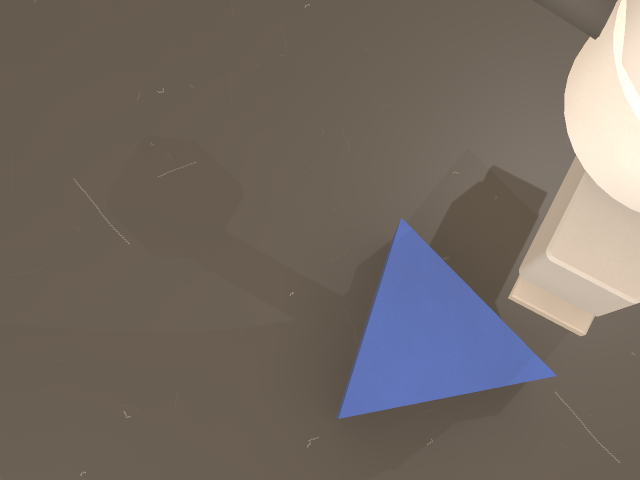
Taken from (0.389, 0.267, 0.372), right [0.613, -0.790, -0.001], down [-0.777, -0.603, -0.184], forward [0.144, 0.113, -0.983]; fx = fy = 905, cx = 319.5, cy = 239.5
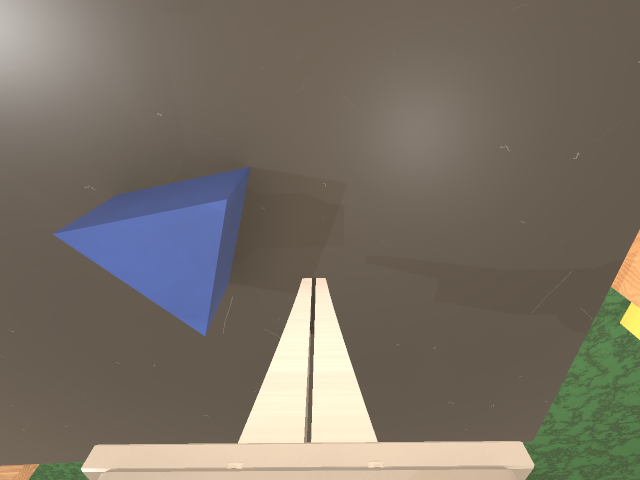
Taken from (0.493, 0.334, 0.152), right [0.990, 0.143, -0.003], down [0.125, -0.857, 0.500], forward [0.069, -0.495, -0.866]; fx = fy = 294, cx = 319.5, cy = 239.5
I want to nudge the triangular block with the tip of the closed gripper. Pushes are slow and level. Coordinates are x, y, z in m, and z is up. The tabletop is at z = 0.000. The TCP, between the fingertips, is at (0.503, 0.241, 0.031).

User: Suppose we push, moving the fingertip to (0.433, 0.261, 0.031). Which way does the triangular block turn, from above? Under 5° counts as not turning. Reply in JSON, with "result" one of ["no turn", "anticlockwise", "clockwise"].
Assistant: {"result": "anticlockwise"}
